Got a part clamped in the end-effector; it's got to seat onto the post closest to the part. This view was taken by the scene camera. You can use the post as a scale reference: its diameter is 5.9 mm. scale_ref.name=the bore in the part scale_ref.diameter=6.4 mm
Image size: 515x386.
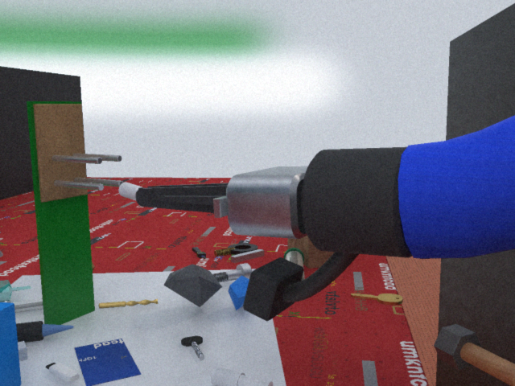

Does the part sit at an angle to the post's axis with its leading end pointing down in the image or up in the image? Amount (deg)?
8 degrees up
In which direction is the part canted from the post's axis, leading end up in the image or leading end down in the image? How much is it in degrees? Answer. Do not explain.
8 degrees up
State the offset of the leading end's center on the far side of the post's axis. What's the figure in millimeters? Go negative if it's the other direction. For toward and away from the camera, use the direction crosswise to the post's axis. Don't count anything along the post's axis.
-1
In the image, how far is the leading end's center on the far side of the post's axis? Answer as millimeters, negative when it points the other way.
-1
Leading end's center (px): (124, 189)
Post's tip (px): (121, 184)
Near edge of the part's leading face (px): (118, 188)
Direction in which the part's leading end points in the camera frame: [-0.79, -0.21, 0.57]
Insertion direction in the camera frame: [-0.85, -0.07, 0.52]
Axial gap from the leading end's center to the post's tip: 5 mm
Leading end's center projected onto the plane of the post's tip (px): (120, 188)
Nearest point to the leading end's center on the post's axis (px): (125, 184)
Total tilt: 9 degrees
